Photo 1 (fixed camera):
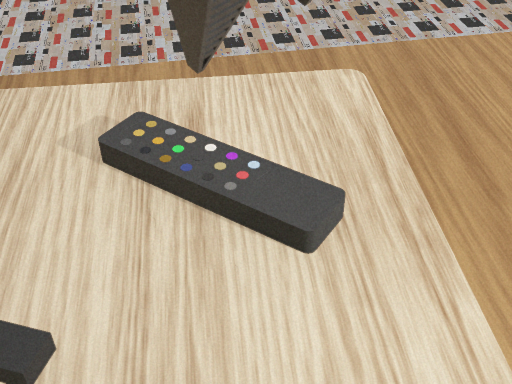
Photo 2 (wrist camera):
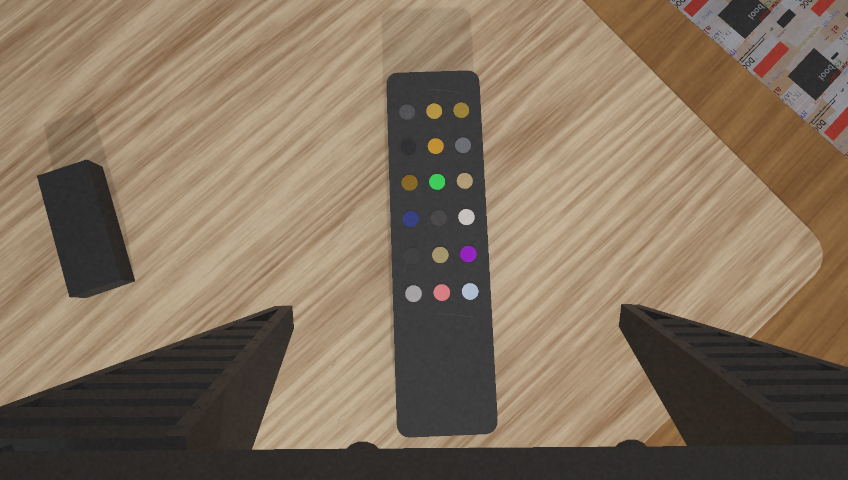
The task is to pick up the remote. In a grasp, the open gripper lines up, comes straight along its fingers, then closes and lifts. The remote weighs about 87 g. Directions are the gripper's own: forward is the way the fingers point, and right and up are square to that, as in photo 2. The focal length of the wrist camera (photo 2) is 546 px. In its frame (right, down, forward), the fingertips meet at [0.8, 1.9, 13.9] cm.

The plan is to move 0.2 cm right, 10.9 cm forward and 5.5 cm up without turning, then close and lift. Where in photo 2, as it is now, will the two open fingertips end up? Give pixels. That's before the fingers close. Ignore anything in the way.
[345, 80] and [545, 81]

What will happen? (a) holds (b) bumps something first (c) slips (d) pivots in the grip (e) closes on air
e

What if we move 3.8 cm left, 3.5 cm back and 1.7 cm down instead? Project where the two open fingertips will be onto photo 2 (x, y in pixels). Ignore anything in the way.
[73, 468] and [486, 465]

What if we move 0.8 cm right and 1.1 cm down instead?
[328, 354] and [647, 353]
